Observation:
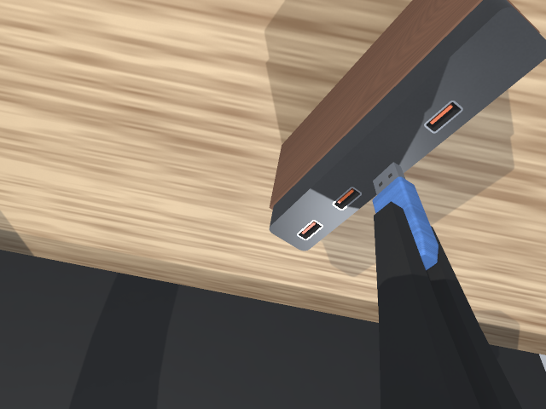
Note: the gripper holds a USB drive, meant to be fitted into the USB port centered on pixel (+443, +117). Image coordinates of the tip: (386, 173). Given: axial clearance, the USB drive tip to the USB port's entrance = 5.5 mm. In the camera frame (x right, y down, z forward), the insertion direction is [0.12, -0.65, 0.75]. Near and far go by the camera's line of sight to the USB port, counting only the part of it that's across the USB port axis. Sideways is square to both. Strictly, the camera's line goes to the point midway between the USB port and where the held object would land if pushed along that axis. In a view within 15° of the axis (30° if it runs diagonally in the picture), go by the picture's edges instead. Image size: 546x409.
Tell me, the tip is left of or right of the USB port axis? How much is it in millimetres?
left, 25 mm
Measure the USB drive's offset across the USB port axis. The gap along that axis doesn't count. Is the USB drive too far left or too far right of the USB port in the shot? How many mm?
Left, 25 mm
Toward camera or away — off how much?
16 mm away from the camera.
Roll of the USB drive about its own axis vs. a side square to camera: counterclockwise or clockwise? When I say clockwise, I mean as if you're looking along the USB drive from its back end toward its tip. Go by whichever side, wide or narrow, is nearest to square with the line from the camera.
counterclockwise
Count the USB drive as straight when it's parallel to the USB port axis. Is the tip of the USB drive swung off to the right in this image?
No.
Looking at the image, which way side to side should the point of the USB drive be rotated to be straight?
Right
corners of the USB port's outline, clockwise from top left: (425, 124), (452, 101), (461, 109), (434, 132)
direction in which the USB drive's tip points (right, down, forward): [0.00, -0.66, 0.75]
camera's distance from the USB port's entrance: 17.5 cm
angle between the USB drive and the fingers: 2.8 degrees
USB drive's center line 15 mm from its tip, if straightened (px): (389, 197)
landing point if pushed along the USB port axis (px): (385, 166)
